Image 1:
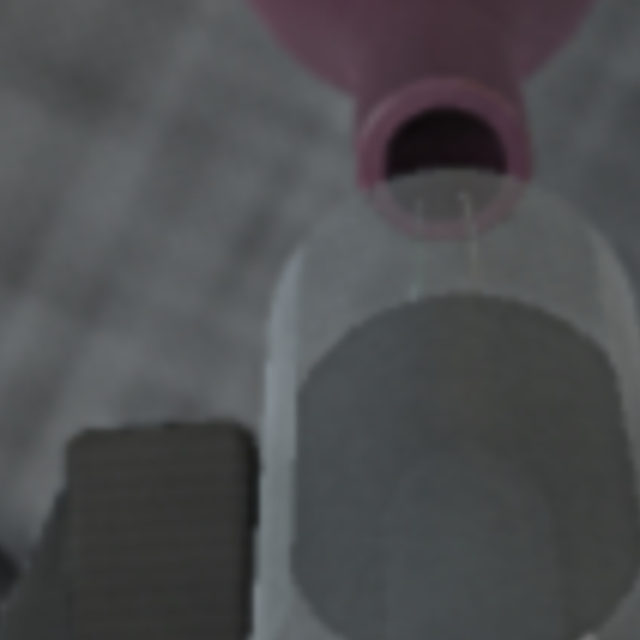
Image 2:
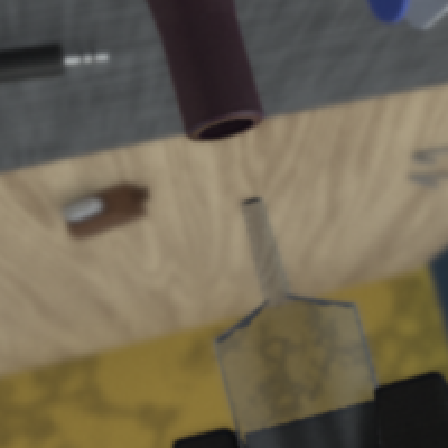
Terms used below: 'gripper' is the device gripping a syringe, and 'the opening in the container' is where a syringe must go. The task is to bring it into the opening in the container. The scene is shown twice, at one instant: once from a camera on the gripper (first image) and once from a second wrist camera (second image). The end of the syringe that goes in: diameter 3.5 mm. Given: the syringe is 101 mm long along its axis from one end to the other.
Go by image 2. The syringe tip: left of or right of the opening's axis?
right

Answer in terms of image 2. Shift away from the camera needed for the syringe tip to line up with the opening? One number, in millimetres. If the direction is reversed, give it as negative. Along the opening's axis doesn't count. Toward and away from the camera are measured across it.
-1.2

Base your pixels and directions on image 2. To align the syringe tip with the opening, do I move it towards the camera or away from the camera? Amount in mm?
1.2 mm towards
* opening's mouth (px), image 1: (444, 164)
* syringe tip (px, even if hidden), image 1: (442, 208)
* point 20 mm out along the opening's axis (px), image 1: (458, 322)
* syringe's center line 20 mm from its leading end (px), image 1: (456, 383)
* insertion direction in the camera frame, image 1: [0.03, -0.34, 0.94]
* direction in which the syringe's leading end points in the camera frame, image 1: [0.03, -0.35, 0.94]
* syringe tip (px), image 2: (251, 200)
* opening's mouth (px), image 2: (226, 129)
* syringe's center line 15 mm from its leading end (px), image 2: (283, 320)
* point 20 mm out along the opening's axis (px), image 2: (268, 287)
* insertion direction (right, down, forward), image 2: [-0.25, -0.96, 0.15]
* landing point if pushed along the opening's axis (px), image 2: (232, 130)
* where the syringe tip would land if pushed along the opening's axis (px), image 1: (437, 142)

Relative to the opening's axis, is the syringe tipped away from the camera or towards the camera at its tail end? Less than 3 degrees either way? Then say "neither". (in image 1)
neither
